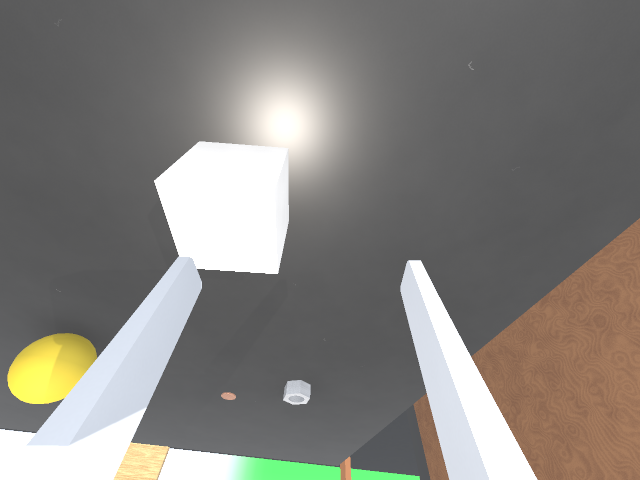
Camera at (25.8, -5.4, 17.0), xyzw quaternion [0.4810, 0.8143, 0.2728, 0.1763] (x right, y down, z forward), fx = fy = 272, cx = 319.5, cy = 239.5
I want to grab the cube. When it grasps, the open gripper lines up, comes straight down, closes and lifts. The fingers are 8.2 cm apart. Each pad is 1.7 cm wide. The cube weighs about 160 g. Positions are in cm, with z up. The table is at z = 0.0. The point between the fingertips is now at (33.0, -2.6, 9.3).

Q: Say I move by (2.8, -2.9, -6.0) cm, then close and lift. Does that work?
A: Yes.

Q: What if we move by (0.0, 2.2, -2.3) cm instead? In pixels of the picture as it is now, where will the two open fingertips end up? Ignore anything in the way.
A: (260, 253) and (429, 256)

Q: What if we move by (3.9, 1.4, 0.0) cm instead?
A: (207, 330) and (374, 334)

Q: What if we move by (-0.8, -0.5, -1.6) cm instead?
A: (205, 228) and (398, 230)

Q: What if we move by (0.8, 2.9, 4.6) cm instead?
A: (227, 425) and (494, 433)
